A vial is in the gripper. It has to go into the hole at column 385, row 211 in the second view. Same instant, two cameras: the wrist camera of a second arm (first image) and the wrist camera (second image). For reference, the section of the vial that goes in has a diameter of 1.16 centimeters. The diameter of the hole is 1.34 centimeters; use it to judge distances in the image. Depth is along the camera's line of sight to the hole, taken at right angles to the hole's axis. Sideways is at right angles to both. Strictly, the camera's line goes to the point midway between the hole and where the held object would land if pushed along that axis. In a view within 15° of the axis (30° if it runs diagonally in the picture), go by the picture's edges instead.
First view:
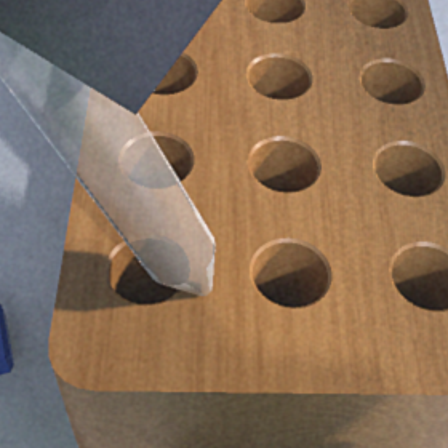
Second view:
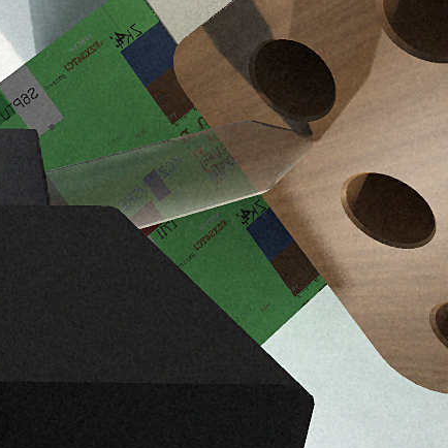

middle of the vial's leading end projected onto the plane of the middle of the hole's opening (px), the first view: (204, 290)
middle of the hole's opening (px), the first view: (290, 272)
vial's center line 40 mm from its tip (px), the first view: (94, 126)

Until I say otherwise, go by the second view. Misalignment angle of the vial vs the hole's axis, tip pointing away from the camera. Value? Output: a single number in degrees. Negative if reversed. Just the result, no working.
+11

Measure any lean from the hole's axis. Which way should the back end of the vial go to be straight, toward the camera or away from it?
Away from the camera, by 11°.
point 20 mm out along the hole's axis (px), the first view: (305, 203)
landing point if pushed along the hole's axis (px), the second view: (308, 139)

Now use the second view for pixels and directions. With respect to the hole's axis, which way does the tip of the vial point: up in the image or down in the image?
down
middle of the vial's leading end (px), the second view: (305, 142)
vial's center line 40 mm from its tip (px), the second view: (81, 203)
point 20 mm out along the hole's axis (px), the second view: (297, 292)
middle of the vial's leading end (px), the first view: (204, 288)

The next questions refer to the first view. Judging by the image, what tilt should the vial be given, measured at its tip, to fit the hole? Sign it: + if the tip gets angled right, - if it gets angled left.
-22°
